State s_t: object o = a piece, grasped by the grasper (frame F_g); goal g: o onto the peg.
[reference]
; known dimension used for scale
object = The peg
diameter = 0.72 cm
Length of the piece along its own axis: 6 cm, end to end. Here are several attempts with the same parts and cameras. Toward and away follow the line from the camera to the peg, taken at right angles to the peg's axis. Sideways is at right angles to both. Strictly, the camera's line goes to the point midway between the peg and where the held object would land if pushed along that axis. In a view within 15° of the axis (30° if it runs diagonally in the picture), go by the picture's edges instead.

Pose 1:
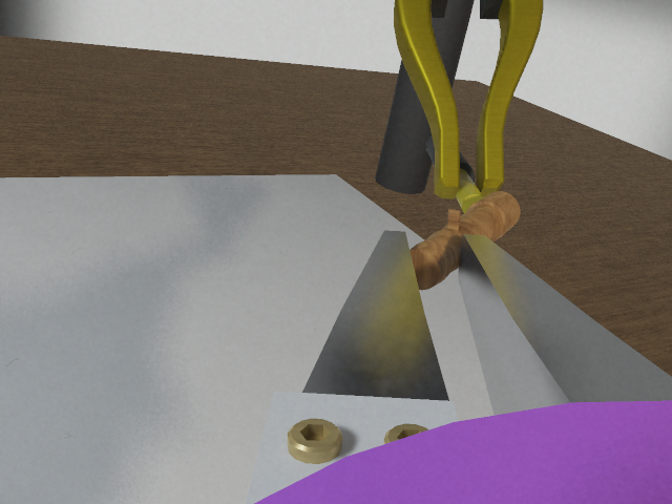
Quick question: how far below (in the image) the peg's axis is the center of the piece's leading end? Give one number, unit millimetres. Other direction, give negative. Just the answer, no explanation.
0

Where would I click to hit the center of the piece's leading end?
(500,210)

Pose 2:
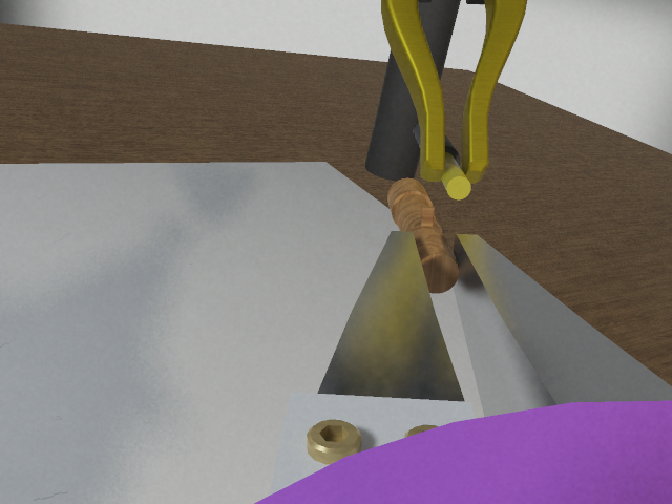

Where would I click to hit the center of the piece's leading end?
(406,196)
